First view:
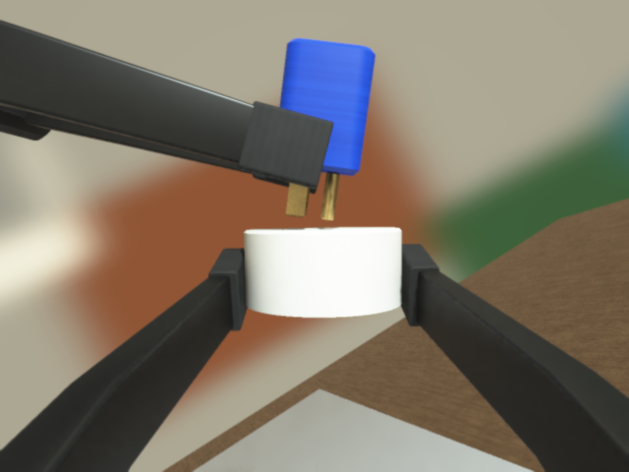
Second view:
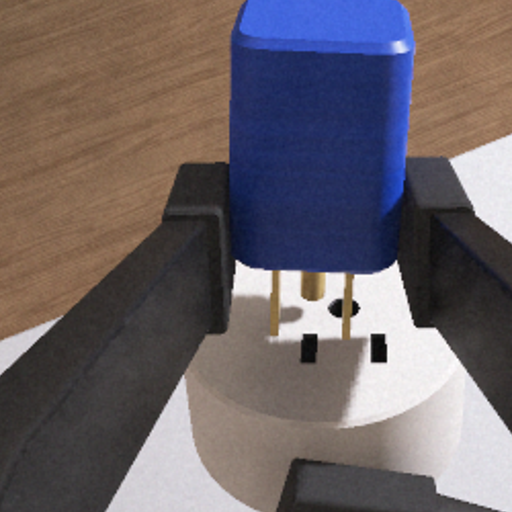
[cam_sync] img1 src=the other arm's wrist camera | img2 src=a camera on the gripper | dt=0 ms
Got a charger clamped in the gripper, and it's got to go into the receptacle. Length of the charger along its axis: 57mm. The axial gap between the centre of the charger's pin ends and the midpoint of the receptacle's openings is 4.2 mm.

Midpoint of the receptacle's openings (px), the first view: (311, 229)
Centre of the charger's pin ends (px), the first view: (310, 217)
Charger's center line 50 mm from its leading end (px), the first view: (329, 73)
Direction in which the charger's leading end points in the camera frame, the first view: [-0.13, 0.99, 0.11]
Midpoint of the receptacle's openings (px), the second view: (343, 329)
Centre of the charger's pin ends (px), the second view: (311, 313)
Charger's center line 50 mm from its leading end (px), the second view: (322, 55)
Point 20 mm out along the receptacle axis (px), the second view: (342, 243)
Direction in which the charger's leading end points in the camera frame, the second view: [-0.03, 0.91, 0.41]
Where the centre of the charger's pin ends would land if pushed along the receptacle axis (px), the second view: (312, 330)
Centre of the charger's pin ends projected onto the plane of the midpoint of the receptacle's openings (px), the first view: (310, 229)
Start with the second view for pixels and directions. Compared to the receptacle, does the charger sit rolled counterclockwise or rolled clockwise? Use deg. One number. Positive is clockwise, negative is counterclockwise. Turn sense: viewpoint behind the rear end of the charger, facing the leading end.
0
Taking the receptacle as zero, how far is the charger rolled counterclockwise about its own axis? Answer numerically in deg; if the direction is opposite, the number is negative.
0
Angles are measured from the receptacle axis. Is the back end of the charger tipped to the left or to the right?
right
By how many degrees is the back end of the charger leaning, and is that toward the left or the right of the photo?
4°, toward the right.
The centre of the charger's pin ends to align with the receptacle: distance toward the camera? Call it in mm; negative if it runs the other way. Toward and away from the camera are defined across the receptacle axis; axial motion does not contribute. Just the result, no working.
-0.2
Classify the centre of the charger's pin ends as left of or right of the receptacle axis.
Left
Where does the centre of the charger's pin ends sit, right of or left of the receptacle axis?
Left
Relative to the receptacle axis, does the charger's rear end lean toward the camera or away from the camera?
Away
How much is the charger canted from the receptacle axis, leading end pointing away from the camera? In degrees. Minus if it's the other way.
-8
